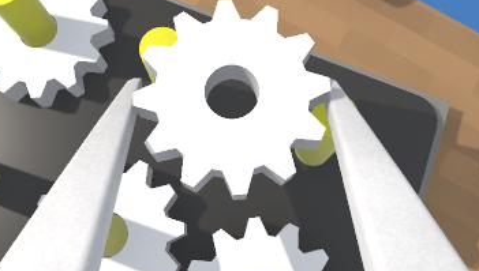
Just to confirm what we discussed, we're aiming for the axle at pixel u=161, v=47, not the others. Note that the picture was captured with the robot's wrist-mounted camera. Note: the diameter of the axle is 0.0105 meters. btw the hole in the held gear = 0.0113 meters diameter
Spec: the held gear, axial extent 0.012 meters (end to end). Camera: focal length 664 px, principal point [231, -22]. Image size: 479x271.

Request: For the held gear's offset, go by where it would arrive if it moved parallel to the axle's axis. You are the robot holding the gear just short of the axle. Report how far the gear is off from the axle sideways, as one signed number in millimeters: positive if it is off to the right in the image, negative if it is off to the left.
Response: +17 mm
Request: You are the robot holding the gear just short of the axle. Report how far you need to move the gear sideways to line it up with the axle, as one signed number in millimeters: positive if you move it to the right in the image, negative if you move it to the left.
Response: -17 mm
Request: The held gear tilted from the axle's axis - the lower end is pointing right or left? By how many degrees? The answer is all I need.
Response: 0°
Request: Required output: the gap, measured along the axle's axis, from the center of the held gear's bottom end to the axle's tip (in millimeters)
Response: 4 mm
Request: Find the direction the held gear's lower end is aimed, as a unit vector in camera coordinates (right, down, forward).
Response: [0.00, 0.39, 0.92]
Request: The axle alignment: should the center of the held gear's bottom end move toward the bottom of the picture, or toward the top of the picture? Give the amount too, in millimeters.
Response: Up, 14 mm
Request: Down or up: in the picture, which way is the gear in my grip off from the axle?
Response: down
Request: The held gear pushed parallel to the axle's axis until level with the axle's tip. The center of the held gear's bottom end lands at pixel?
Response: [232, 108]
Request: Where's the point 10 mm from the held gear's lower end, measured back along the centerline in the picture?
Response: [231, 93]
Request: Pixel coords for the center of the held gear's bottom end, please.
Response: [232, 104]
